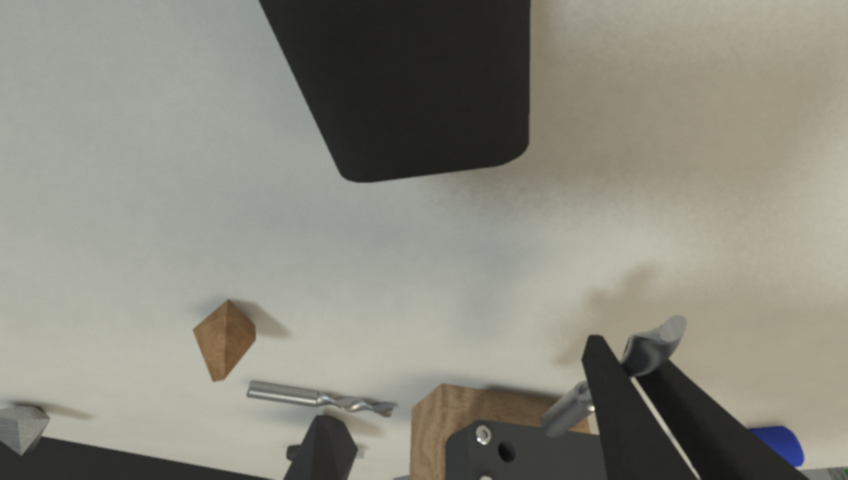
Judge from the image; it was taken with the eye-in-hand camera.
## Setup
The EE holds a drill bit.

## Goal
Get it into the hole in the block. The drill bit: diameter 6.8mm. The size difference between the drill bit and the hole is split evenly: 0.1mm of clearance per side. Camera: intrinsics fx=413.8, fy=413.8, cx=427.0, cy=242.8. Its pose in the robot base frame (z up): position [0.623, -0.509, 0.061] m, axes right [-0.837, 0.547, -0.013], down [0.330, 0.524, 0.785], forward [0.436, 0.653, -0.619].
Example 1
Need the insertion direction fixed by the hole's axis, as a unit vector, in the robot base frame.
[0.82, 0.58, 0.00]

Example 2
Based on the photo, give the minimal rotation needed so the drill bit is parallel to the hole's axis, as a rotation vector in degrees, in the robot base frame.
[1, -1, -17]

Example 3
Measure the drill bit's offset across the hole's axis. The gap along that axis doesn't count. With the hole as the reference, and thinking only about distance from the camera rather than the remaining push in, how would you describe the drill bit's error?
Closer to the camera than the target

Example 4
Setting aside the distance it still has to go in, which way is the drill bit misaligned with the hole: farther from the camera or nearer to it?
Nearer

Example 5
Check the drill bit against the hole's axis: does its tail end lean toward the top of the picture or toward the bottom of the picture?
Up

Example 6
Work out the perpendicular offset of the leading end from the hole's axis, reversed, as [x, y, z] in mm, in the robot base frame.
[-3.1, 4.4, 0.0]

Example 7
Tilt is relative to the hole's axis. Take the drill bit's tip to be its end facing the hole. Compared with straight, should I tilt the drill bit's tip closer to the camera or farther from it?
Closer to the camera.

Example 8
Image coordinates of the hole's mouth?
(506, 451)

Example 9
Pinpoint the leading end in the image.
(551, 425)

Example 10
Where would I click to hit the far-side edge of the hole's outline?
(514, 448)

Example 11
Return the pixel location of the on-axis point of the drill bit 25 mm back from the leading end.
(584, 398)

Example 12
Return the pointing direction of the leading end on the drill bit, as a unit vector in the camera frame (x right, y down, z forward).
[-0.08, 0.60, 0.80]

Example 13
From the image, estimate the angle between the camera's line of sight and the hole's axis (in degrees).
33°

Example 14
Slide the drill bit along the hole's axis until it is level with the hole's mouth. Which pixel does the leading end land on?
(493, 450)
